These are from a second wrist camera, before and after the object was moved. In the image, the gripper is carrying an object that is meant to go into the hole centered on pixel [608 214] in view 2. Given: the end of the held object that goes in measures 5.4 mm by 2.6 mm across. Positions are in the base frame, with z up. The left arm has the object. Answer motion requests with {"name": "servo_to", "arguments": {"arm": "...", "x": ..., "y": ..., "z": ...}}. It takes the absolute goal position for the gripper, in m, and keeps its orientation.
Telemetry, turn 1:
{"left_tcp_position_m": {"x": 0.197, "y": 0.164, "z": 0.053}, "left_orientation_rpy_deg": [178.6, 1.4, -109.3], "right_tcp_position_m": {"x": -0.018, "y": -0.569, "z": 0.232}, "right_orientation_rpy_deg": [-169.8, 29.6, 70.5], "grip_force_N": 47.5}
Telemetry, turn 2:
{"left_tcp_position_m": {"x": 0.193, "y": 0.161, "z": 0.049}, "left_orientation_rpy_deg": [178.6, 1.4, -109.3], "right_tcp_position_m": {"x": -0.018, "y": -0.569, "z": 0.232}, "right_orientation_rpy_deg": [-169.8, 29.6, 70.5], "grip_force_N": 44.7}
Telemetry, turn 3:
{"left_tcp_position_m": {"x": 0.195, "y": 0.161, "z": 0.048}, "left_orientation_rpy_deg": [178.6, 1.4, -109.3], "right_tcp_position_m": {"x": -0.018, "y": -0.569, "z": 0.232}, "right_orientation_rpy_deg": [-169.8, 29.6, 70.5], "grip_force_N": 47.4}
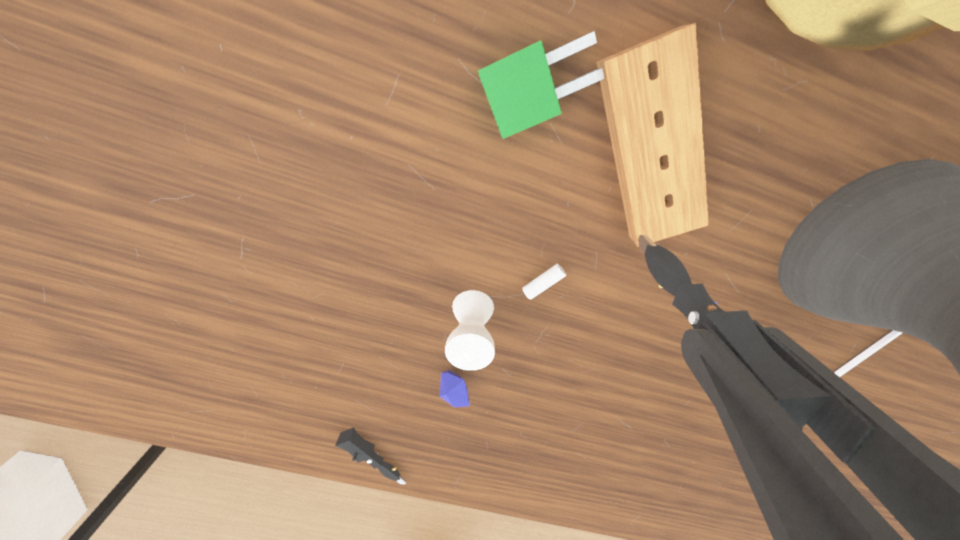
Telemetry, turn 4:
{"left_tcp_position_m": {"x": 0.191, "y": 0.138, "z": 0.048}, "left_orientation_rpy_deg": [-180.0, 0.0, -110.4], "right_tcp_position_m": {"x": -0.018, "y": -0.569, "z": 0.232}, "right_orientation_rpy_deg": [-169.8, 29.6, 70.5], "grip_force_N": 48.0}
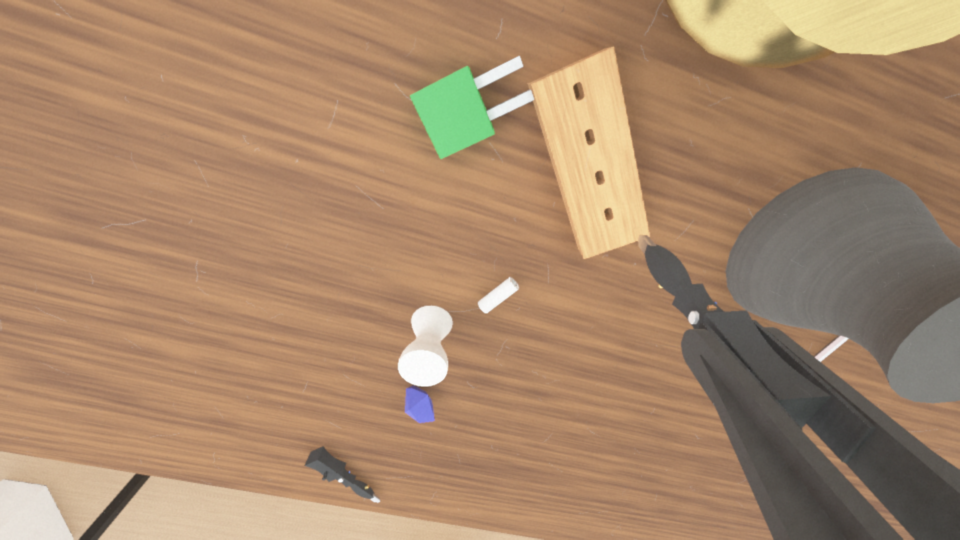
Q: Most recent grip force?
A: 48.0 N
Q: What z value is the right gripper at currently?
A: 0.232 m
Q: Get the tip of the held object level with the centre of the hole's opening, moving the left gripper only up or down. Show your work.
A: Now at {"x": 0.191, "y": 0.138, "z": 0.048}
Move by {"x": 0.000, "y": 0.000, "z": -0.027}
x: 0.191 + 0.000 = 0.191
y: 0.138 + 0.000 = 0.138
z: 0.048 - 0.027 = 0.021
=> {"name": "servo_to", "arguments": {"arm": "left", "x": 0.191, "y": 0.138, "z": 0.021}}
